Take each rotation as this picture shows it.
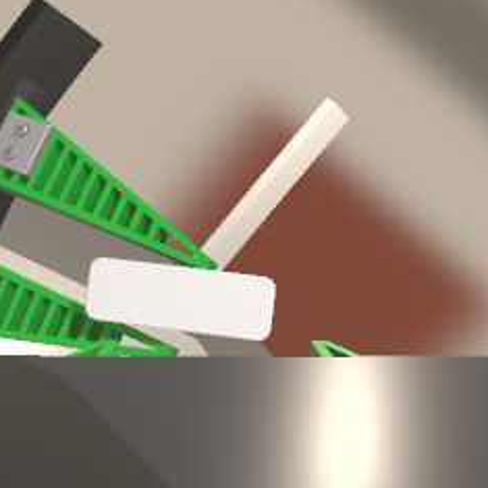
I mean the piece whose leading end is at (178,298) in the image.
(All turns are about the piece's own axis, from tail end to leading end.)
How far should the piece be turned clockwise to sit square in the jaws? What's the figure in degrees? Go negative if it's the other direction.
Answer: +17
